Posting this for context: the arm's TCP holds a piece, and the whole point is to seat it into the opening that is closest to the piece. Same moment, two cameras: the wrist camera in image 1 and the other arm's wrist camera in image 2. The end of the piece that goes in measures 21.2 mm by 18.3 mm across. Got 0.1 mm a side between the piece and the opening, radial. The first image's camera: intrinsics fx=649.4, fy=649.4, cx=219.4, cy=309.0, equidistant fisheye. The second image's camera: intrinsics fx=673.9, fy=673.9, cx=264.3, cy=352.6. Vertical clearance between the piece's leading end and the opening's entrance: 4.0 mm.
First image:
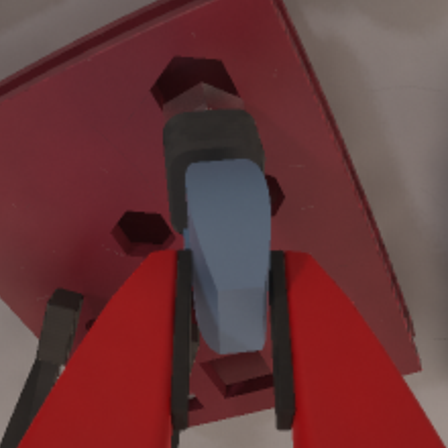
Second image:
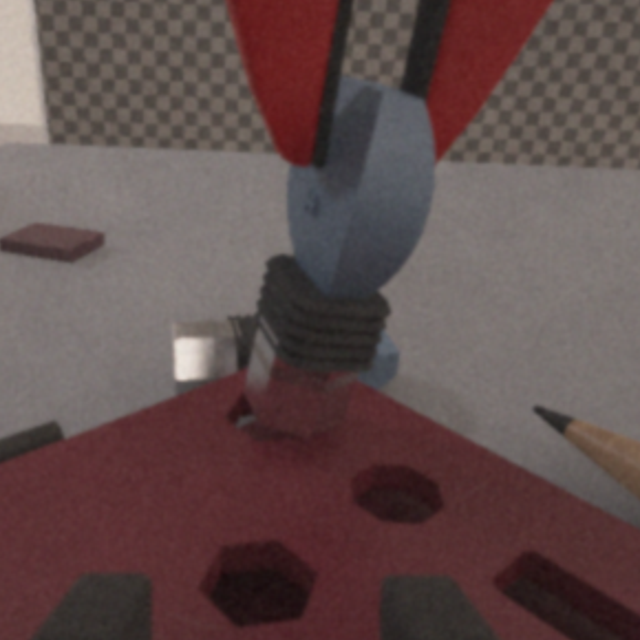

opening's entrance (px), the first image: (195, 93)
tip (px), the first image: (203, 119)
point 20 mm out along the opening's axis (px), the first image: (186, 135)
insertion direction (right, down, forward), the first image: [0.06, -0.71, 0.70]
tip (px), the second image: (292, 409)
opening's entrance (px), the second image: (274, 414)
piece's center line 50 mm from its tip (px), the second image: (360, 164)
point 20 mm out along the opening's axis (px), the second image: (278, 328)
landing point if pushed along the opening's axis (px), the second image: (291, 425)
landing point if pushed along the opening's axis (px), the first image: (204, 111)
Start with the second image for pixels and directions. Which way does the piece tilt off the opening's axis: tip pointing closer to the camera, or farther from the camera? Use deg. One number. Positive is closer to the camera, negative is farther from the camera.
1
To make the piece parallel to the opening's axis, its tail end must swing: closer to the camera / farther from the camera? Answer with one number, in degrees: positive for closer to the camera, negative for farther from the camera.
1
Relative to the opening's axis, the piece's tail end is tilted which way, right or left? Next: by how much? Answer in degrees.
right, 10°
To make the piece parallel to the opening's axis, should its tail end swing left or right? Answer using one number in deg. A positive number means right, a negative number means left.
-10
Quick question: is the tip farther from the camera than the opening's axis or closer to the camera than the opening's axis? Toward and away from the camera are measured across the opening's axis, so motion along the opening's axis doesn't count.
closer
